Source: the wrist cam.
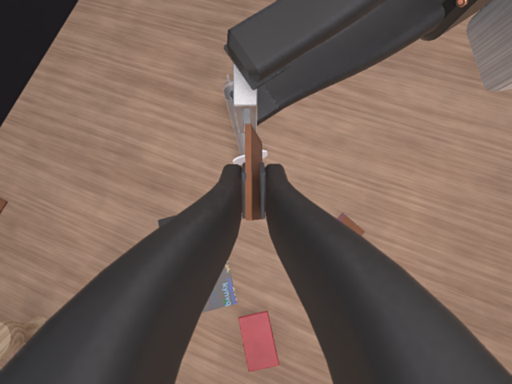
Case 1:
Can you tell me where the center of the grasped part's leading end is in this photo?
(254, 133)

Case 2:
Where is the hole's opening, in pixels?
(246, 121)

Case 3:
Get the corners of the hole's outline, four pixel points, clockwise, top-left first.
(241, 108), (249, 108), (250, 131), (244, 131)

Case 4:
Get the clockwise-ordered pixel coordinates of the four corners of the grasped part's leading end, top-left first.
(244, 123), (250, 123), (262, 141), (257, 142)

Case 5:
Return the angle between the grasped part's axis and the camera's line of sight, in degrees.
74

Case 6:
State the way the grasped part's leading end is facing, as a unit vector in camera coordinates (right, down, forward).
[-0.01, -1.00, 0.09]

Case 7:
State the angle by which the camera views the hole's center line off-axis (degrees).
71

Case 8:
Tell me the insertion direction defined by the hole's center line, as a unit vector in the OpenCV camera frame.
[-0.01, -1.00, 0.09]

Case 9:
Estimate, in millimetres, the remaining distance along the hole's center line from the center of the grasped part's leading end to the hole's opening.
3.0 mm

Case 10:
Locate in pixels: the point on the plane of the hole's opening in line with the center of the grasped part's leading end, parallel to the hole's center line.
(254, 125)

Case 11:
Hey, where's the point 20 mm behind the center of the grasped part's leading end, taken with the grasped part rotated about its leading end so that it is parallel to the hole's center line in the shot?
(254, 187)

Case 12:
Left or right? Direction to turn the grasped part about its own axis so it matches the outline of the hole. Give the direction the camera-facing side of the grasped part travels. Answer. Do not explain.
right

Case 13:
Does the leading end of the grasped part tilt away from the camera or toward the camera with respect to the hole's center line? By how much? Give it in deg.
0 deg

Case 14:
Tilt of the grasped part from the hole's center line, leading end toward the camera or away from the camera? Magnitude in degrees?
0 deg

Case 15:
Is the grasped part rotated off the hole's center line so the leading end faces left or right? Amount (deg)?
0 deg

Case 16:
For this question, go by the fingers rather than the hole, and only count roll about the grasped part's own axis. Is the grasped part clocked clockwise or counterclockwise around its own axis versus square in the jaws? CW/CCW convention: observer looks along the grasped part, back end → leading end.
counterclockwise

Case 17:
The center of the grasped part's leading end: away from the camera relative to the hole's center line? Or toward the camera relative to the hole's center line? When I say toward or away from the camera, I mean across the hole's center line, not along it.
away
